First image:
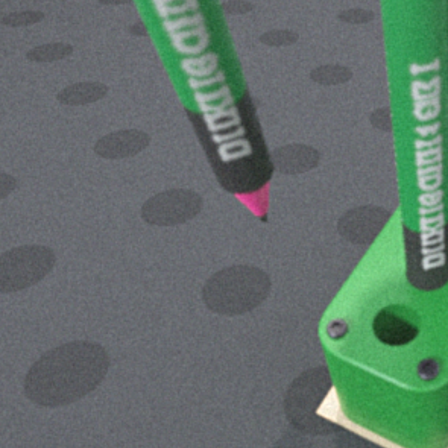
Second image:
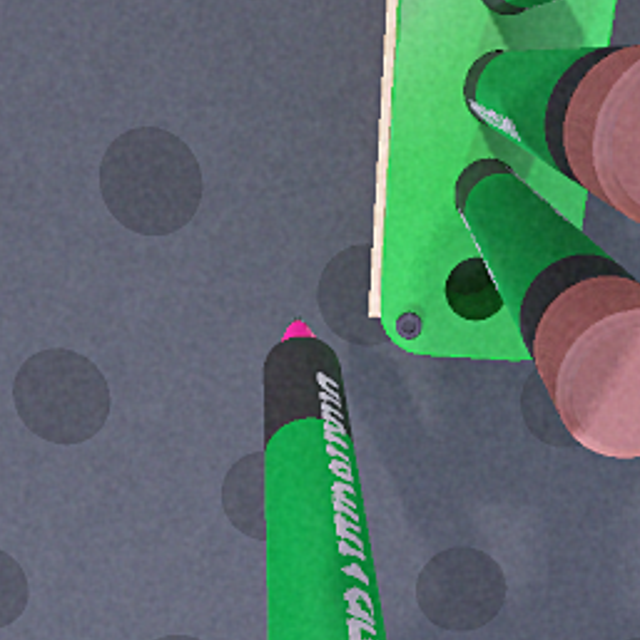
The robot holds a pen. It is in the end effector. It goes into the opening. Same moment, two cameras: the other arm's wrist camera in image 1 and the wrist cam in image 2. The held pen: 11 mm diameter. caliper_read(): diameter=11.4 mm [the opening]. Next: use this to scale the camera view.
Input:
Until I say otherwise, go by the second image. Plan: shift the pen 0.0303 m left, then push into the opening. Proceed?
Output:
No. That move goes the wrong way. Tilt the pen's rear end 6° left and 9° up in the image, pivoting on its leading end. Move the pen 0.0303 m right. Then slide it straight in.
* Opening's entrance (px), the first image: (396, 324)
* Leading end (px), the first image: (265, 220)
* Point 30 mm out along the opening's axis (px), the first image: (386, 242)
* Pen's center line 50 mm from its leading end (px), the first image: (201, 59)
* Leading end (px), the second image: (297, 319)
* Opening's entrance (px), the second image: (476, 289)
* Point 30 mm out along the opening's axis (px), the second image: (493, 331)
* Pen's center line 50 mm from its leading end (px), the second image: (312, 486)
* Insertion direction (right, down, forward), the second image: [0.00, -0.45, 0.89]
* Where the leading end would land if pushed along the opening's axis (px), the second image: (307, 287)
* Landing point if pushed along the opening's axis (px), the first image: (285, 283)
